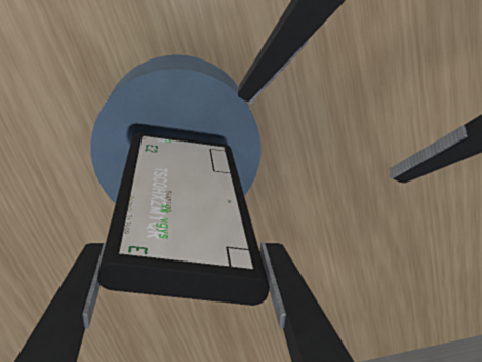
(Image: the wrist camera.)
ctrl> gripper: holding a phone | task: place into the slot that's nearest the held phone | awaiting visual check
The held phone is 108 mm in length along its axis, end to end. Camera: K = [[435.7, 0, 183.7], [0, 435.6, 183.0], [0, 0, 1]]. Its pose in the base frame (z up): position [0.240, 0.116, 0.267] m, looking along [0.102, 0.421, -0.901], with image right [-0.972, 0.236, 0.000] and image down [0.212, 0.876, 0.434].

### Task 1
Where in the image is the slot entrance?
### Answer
(177, 140)
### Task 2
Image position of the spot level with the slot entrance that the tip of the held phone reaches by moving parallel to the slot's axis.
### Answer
(181, 141)
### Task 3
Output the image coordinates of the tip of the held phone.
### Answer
(181, 147)
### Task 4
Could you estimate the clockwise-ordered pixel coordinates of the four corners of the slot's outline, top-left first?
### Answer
(128, 122), (228, 136), (223, 157), (126, 144)
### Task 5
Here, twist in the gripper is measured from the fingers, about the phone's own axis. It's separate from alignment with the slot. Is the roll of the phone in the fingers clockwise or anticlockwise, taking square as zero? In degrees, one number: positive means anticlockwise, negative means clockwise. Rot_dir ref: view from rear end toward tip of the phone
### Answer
-9
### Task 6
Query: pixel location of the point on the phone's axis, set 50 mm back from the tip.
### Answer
(182, 193)
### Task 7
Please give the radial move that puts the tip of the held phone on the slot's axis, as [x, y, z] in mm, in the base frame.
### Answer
[2.4, -0.9, 0.0]
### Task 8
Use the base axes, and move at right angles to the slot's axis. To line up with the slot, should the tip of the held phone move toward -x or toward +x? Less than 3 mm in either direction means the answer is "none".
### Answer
none
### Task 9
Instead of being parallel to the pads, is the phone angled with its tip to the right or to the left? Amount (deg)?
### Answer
Left, 1°
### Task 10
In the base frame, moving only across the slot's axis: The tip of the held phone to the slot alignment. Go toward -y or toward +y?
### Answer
-y
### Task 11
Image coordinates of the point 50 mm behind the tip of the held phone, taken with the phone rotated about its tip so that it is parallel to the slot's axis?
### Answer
(181, 190)
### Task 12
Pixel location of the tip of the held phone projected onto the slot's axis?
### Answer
(176, 147)
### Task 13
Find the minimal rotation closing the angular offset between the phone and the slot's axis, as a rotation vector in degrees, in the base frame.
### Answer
[2, 0, 0]
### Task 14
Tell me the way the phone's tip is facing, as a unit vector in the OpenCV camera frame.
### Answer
[-0.01, -0.46, 0.89]
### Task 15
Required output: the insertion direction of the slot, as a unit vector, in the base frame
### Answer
[0.00, 0.00, -1.00]
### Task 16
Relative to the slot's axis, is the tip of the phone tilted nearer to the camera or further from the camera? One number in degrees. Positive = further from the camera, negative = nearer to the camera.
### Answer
-2
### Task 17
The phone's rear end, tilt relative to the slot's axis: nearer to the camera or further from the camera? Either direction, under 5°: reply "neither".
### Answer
neither
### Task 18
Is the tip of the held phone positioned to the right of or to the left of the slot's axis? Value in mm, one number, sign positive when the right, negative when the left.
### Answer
2.5
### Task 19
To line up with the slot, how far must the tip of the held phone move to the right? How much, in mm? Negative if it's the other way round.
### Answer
-2.5
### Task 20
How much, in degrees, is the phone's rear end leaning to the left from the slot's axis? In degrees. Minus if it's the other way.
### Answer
-1
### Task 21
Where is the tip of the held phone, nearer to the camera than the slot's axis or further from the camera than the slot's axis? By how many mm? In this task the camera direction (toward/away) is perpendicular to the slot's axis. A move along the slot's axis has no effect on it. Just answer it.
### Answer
Further, 0.3 mm
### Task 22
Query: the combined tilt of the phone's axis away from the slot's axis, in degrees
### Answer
2°
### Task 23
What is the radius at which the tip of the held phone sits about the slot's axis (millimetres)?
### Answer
2.6 mm
